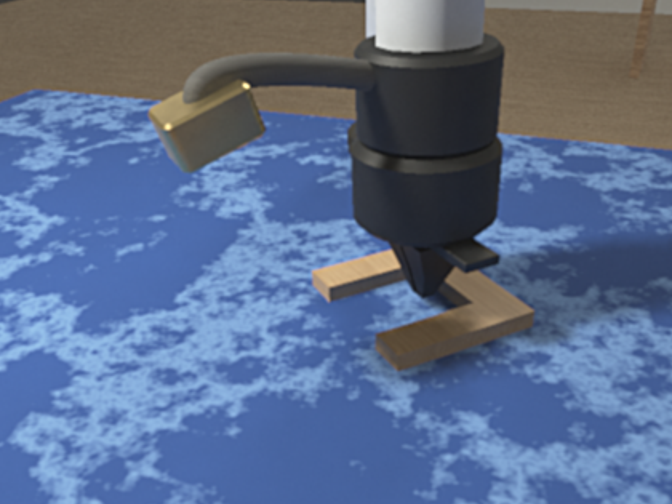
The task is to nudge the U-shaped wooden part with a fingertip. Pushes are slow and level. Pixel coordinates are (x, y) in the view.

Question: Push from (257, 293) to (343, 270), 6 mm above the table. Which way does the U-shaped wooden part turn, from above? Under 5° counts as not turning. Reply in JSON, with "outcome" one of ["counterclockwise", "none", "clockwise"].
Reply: {"outcome": "clockwise"}
